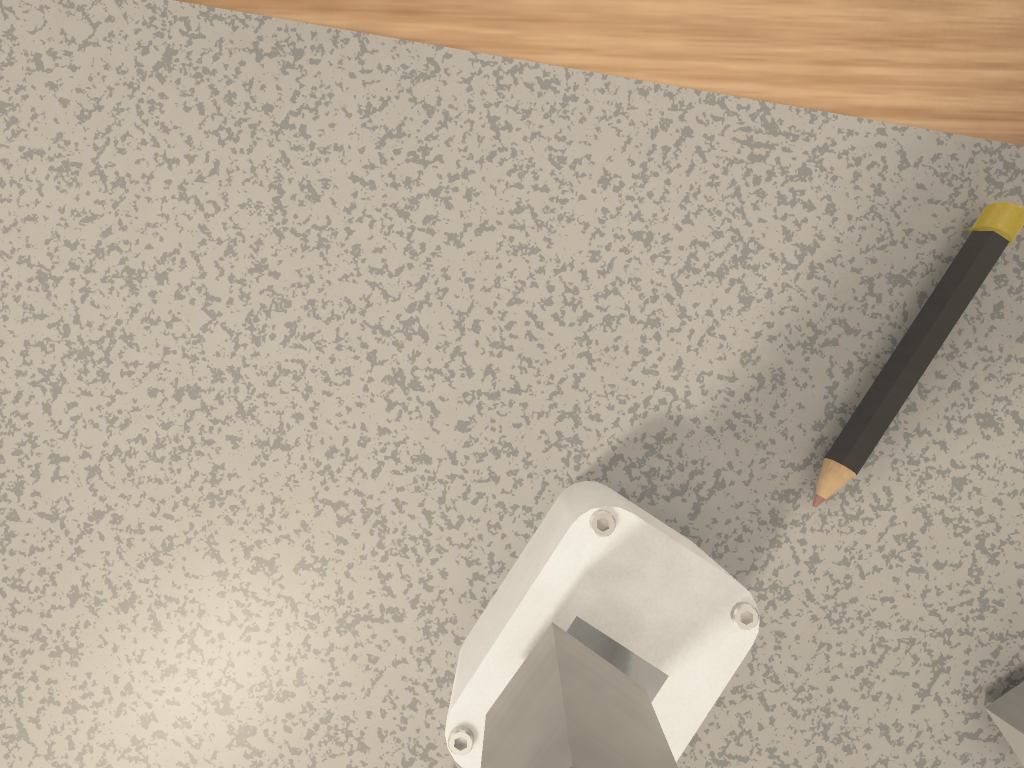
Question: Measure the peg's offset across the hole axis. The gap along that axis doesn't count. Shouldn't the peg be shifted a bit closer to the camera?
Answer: No

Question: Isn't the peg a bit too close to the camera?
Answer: Yes

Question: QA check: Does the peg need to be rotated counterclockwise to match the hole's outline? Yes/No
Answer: Yes

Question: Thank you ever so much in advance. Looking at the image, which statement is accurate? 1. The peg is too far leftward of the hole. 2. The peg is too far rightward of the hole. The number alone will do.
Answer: 1
